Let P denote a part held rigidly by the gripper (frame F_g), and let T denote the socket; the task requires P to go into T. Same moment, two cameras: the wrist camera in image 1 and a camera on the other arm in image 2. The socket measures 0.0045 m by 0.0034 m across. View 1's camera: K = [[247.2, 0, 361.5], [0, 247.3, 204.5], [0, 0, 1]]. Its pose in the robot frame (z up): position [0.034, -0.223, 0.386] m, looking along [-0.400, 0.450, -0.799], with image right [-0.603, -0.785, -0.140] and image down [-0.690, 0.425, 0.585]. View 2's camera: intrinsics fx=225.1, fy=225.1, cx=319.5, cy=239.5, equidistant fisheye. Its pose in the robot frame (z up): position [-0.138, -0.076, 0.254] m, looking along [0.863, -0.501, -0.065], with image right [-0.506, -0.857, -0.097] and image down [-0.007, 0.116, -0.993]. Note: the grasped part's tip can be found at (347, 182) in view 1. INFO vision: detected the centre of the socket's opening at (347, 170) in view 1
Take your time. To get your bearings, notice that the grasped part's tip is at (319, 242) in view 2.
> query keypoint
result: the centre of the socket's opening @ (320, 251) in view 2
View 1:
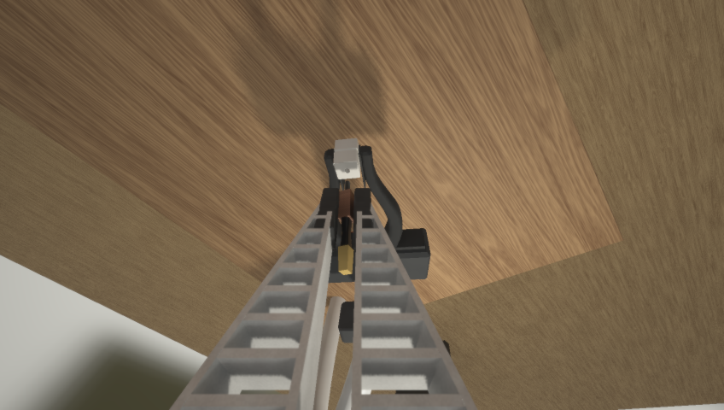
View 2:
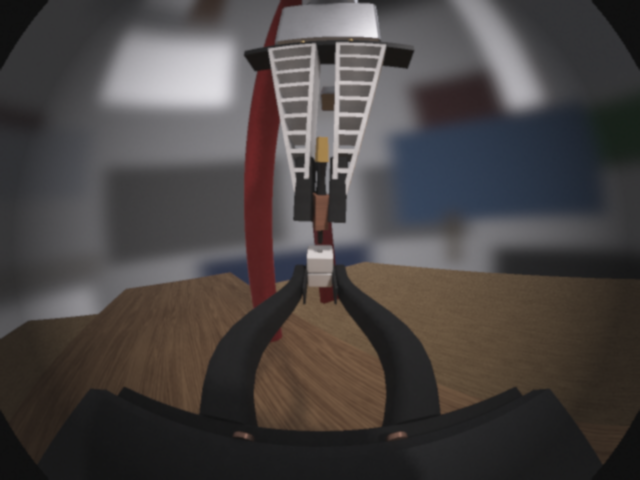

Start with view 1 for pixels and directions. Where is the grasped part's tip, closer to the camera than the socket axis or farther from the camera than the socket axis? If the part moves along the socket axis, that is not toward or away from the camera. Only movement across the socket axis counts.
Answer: Farther
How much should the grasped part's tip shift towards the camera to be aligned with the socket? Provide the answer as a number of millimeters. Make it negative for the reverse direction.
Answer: 3.0
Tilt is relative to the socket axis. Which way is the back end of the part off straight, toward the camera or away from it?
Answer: Toward the camera, by 3°.
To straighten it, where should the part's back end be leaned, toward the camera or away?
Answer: It should be leaned away from the camera.
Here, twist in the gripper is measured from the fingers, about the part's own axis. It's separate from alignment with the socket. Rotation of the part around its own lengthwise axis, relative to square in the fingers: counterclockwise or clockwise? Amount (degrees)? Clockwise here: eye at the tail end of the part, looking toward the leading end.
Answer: Unclear from this view: probably between 24 deg clockwise and 34 deg counterclockwise. A closer look or another angle would help.
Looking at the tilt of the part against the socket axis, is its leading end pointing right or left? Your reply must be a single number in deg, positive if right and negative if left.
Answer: 0
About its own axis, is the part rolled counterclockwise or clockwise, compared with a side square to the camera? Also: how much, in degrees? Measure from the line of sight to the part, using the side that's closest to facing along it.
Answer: Can't tell exactly from this view: somewhere between 1 deg clockwise and 57 deg counterclockwise. I'd look again from closer, or from another side.
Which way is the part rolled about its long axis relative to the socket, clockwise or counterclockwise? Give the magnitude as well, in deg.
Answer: Unclear from this view: somewhere between 3 deg counterclockwise and 61 deg counterclockwise. A closer look or another angle would help.
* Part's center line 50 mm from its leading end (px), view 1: (345, 249)
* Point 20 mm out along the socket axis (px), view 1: (346, 194)
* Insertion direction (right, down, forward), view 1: [0.00, -0.84, 0.54]
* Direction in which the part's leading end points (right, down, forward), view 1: [-0.01, -0.81, 0.59]
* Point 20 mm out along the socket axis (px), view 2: (320, 222)
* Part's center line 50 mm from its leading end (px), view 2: (321, 160)
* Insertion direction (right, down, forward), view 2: [0.00, 0.90, 0.43]
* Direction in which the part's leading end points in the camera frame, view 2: [-0.02, 0.92, 0.38]
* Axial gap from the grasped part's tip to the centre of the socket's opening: 7.8 mm
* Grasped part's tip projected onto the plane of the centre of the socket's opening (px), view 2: (319, 253)
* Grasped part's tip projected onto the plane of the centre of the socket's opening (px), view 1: (347, 173)
